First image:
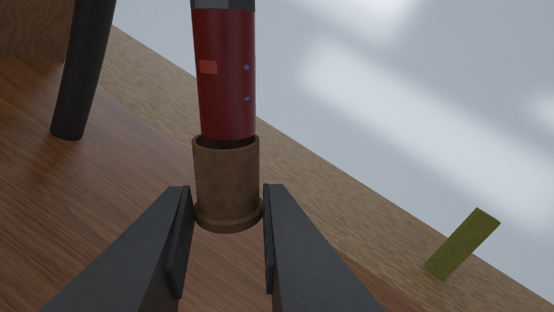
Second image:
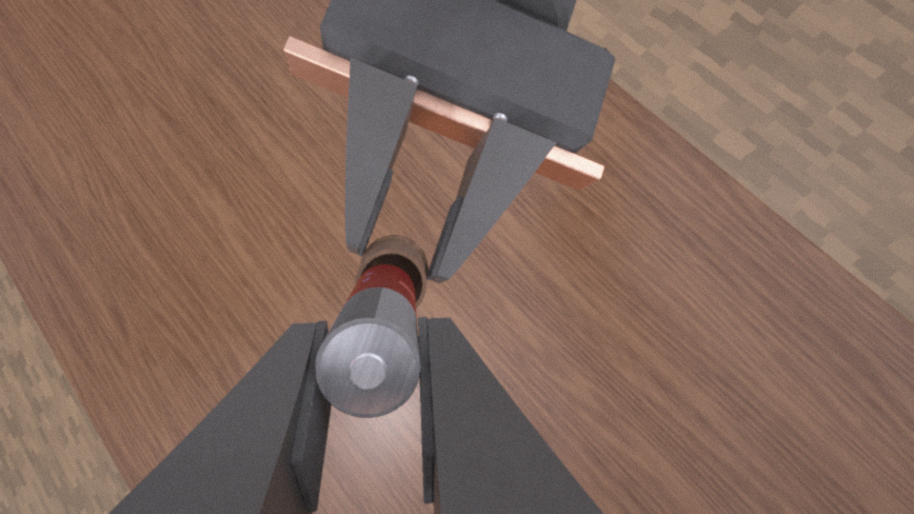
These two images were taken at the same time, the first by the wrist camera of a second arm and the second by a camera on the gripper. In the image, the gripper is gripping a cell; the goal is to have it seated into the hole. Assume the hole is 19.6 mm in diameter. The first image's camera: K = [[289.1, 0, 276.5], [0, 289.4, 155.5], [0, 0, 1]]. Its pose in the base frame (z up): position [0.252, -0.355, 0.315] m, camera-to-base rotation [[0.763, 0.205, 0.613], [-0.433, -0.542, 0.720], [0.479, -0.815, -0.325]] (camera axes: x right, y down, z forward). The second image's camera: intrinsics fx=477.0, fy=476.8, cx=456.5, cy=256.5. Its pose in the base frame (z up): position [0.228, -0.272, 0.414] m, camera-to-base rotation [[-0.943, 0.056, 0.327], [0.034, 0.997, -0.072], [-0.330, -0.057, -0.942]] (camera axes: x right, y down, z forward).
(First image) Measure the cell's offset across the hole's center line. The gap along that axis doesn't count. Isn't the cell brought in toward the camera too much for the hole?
No

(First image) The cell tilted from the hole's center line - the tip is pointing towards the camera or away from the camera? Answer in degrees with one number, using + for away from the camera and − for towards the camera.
1

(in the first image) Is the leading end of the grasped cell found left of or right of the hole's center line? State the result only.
Right
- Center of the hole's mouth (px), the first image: (226, 139)
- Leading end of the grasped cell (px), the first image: (228, 132)
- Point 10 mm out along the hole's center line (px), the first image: (224, 109)
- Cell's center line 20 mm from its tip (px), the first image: (226, 71)
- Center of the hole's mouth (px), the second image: (391, 284)
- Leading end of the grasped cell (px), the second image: (385, 293)
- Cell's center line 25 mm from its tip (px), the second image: (380, 313)
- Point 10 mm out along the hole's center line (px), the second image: (389, 291)
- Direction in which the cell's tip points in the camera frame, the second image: [-0.10, -0.13, 0.99]
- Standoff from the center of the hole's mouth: 1.4 mm
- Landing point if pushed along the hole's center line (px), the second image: (385, 292)
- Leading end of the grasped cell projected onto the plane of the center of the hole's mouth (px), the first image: (229, 136)
